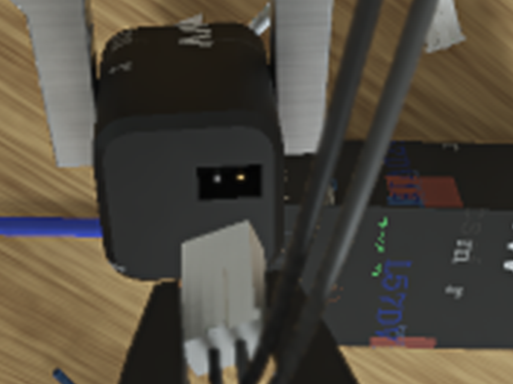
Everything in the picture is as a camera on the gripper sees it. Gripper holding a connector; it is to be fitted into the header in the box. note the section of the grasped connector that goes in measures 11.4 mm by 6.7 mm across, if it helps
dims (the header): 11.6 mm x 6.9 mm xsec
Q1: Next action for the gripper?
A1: Tilt the connector's tail end 4.6° toward the camera, pivoting on its leading end. Turn it 21.2° clockwise, as seen from its tail end. Move the connector 2.1 mm right and 2.3 mm away from the camera. Then push it straight in.

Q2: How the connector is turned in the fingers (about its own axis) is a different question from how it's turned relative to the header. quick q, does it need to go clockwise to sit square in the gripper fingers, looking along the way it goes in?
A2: yes

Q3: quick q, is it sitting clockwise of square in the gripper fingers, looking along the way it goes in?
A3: no

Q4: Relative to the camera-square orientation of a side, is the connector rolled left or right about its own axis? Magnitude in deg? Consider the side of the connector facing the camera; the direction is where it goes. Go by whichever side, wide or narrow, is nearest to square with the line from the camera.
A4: 21.3° left
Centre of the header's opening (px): (229, 182)
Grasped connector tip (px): (223, 245)
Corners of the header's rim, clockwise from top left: (196, 167), (261, 164), (262, 197), (198, 200)
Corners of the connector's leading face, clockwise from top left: (182, 241), (248, 219), (263, 248), (199, 270)
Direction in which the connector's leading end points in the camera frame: [-0.02, -0.68, 0.73]

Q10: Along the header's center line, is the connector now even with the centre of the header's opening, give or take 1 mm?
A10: No
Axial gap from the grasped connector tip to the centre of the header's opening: 22.6 mm
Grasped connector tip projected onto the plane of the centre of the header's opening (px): (216, 172)
